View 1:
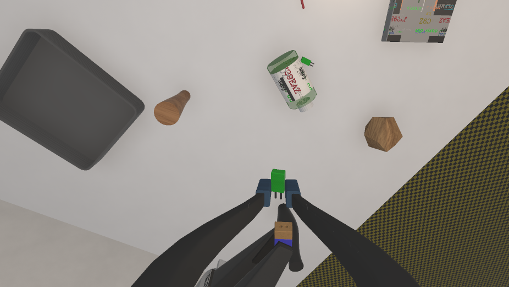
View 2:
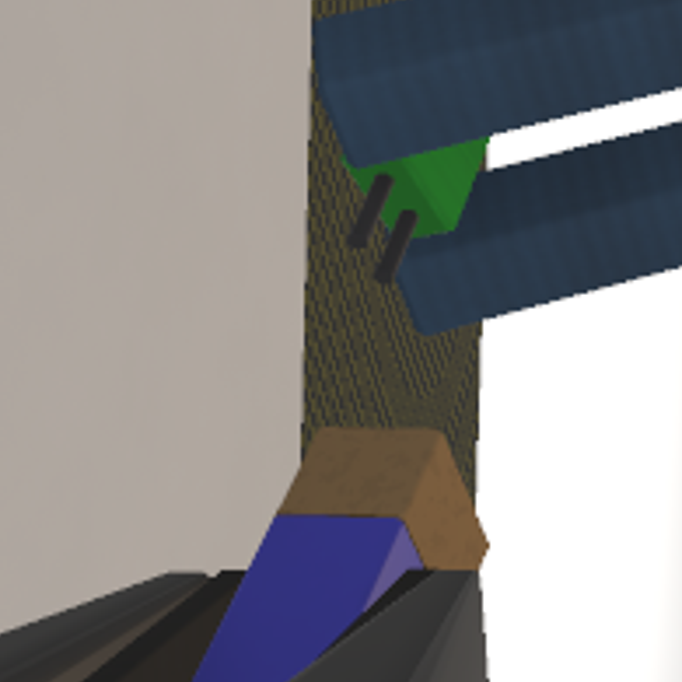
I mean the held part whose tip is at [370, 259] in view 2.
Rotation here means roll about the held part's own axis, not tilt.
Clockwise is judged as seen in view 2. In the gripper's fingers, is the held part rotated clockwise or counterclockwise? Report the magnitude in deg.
12° counterclockwise
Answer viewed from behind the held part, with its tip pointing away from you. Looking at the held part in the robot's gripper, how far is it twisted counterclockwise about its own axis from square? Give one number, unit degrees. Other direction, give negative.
-12
